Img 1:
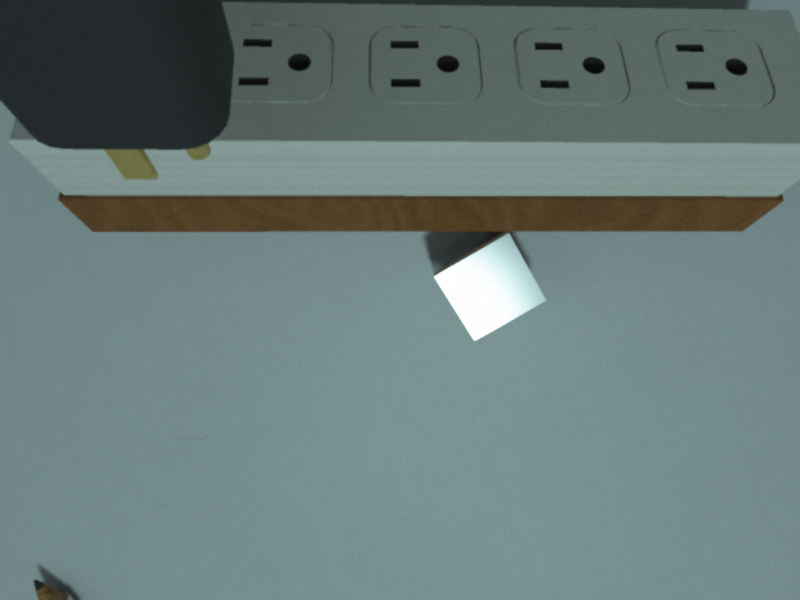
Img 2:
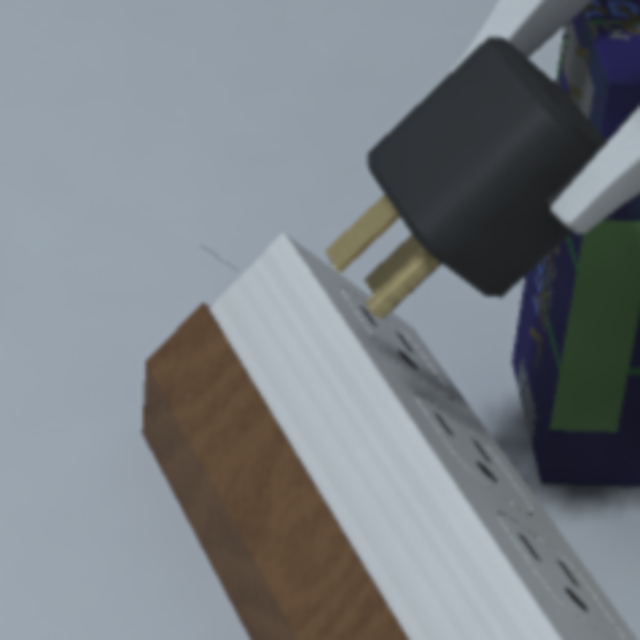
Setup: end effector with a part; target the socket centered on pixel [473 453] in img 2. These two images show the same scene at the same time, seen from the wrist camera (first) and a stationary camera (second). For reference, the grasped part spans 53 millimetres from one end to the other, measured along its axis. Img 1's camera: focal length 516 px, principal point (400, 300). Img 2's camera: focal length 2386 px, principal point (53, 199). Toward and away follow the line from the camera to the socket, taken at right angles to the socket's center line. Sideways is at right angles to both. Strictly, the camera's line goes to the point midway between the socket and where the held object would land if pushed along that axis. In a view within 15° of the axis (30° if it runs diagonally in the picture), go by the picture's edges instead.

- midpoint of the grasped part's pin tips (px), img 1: (171, 152)
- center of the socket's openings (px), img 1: (276, 62)
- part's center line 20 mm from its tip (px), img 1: (134, 80)
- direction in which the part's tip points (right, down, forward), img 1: [-0.08, 0.36, 0.93]
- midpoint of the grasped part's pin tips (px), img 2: (361, 293)
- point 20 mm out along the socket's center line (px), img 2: (546, 382)
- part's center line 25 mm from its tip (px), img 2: (455, 204)
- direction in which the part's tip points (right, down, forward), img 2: [-0.68, 0.68, 0.26]
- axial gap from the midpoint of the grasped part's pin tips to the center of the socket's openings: 8.6 mm
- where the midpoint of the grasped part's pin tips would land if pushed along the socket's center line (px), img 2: (330, 324)
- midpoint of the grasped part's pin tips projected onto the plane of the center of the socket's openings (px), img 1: (185, 176)

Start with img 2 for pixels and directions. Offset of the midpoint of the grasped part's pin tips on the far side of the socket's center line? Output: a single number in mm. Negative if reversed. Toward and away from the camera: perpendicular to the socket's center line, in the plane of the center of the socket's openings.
-10.5

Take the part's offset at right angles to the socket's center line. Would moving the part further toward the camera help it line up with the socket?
No

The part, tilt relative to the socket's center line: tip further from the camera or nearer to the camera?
further

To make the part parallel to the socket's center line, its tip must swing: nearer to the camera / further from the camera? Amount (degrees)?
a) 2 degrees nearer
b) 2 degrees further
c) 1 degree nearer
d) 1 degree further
a

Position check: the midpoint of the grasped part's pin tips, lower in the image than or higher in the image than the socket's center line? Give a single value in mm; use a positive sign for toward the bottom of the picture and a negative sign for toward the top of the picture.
-37.2

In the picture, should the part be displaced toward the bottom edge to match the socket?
Yes

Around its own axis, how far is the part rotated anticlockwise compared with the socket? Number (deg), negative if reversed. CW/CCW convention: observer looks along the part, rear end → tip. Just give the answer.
2

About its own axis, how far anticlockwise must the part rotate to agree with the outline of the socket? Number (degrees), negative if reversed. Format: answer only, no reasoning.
-2
